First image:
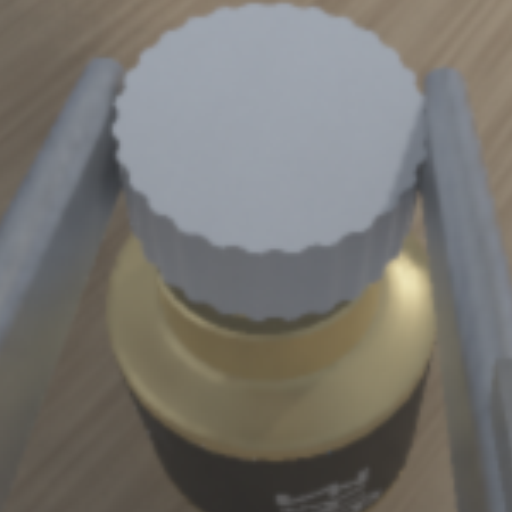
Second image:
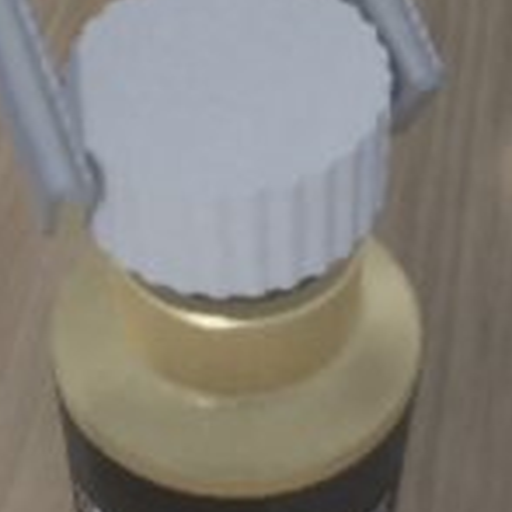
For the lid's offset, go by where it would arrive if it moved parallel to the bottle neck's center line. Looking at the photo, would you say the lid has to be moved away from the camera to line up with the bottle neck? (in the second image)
Yes
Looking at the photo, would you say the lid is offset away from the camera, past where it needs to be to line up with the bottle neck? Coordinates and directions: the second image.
No
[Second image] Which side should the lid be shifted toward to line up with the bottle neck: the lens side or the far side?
the far side
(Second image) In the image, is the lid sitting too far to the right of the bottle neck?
No
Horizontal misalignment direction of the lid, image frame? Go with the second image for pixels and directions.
left
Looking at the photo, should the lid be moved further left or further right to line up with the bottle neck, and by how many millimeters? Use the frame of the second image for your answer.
Further right, 0.6 mm
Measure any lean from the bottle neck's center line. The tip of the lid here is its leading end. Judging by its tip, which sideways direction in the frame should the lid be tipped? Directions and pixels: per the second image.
Left
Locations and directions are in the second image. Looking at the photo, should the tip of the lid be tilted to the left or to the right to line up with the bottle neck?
To the left.
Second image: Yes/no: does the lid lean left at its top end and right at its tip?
yes
